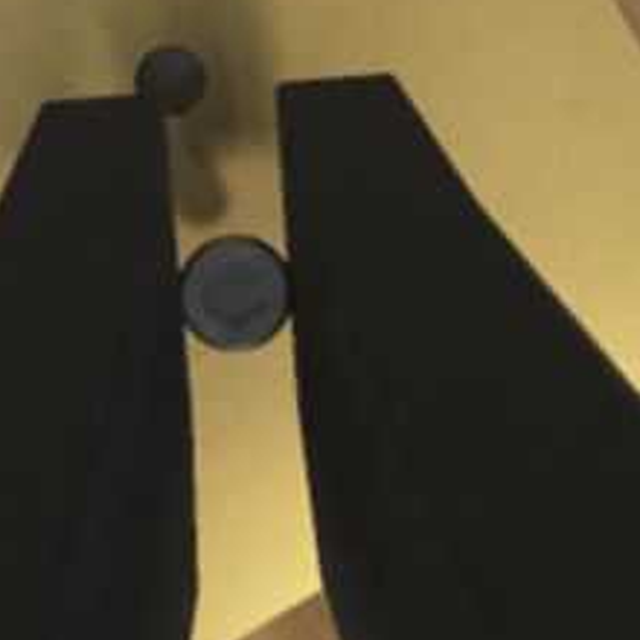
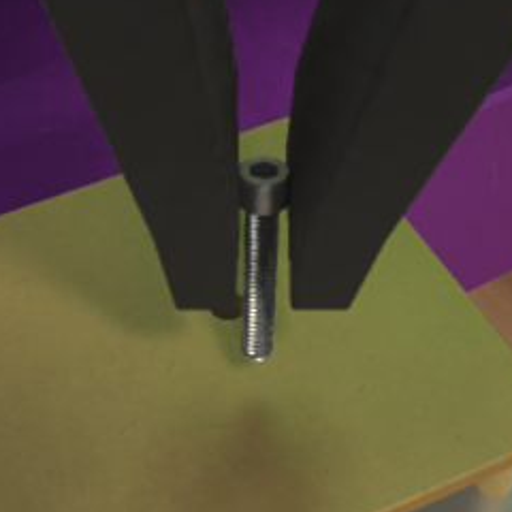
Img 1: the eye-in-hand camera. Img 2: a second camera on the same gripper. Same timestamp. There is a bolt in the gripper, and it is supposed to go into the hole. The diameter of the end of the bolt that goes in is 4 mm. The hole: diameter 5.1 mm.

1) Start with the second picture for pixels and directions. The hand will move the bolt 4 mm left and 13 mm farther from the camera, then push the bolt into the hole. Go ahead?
No. Tilt the bolt's tail end 8° closer to the camera, pivoting on its tip. Then make that move, and slide it straight in.

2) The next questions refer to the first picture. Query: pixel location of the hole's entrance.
(170, 81)

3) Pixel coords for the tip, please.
(234, 277)

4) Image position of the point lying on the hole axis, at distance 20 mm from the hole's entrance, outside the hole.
(163, 103)

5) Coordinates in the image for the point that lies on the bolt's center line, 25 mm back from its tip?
(235, 291)

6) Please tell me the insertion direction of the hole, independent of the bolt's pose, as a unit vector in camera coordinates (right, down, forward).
[-0.06, -0.06, 1.00]

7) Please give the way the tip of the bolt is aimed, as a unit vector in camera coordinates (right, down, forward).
[-0.05, 0.07, 1.00]

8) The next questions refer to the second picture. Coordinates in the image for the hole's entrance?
(227, 305)

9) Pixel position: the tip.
(256, 350)

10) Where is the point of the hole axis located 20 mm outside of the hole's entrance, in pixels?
(230, 199)

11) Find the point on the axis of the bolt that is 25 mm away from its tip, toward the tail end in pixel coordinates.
(263, 187)

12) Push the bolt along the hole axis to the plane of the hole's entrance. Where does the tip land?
(255, 383)

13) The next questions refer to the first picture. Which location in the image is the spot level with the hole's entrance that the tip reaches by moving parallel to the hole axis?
(232, 261)
